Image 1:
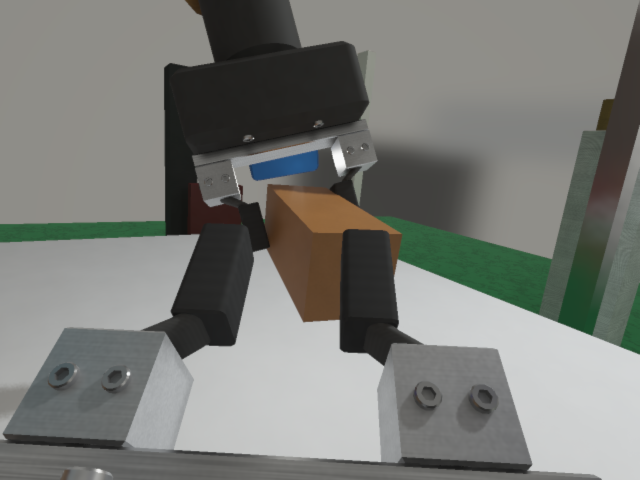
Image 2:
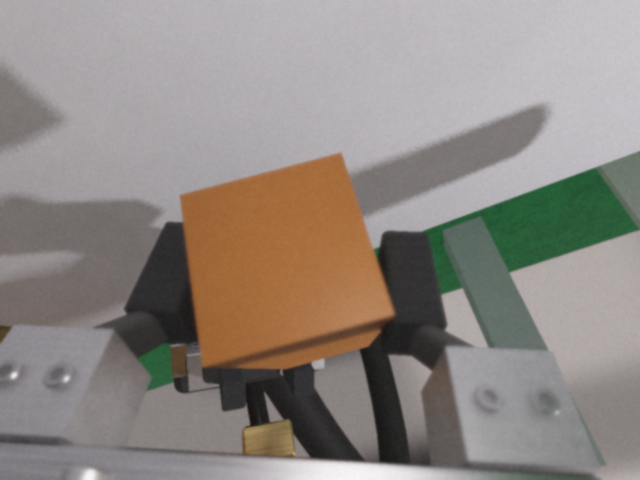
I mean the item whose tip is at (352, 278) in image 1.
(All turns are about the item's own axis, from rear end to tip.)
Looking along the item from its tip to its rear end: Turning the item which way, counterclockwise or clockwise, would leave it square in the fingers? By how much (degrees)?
counterclockwise, 17°
